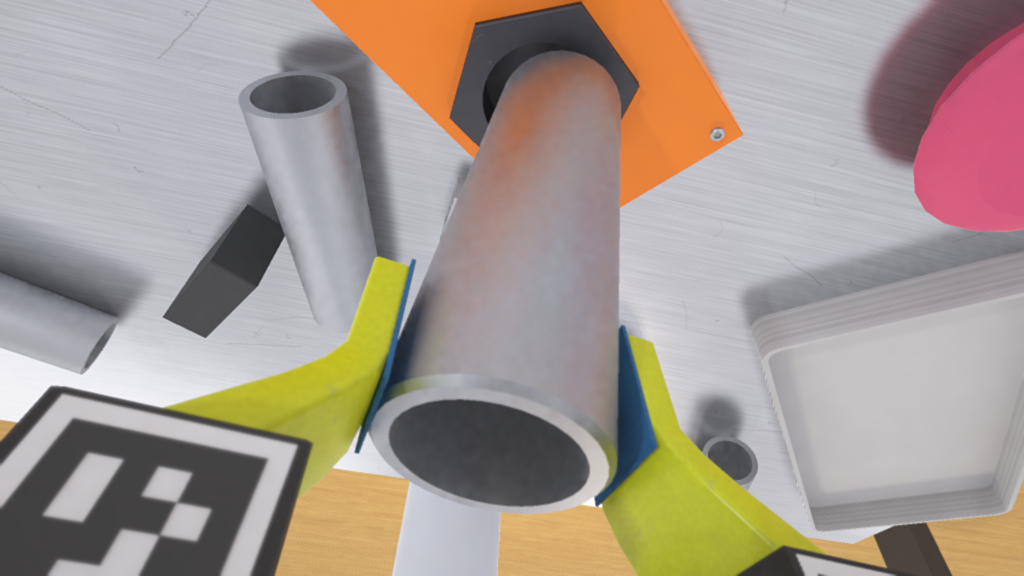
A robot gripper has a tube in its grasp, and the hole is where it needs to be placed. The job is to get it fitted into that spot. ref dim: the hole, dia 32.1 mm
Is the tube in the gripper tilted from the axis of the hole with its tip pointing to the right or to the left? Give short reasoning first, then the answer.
Tip at (559, 113)
50 mm back along its center line: (535, 226)
If it were straight, that would be at (563, 238)
The difference has a component of 28.0 px to the left
At about 5.19 px/mm, that's 28.0 / 5.19 = 5.4 mm
Its tail end leans asin(5.4 / 50) = 6° that way, so its tip points to the right
Answer: right

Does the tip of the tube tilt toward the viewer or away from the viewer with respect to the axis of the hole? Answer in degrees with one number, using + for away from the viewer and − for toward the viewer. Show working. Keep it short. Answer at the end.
Tip at (559, 113)
50 mm back along its center line: (535, 226)
If it were straight, that would be at (563, 238)
The difference has a component of 11.4 px toward the viewer
At about 3.97 px/mm, that's 11.4 / 3.97 = 2.9 mm
Its tail end leans asin(2.9 / 50) = 3° that way, so its tip points away from the viewer
Answer: 3

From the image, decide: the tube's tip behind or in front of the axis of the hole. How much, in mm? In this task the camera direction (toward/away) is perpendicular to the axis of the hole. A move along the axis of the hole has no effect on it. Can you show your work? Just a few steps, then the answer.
Tip at (559, 113), hole at (541, 103)
Gap along the axis ≈ 6.0 mm
Pushed straight in, it lands at (559, 102)
Its miss has a component of 0.0 px toward the viewer
Scale that way ≈ 3.5 px/mm
Offset = 0.0 / 3.5 = 0.0 mm
Answer: 0.0 mm
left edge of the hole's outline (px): (482, 105)
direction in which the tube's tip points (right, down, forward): [0.17, -0.68, 0.72]
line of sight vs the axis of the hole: 27°
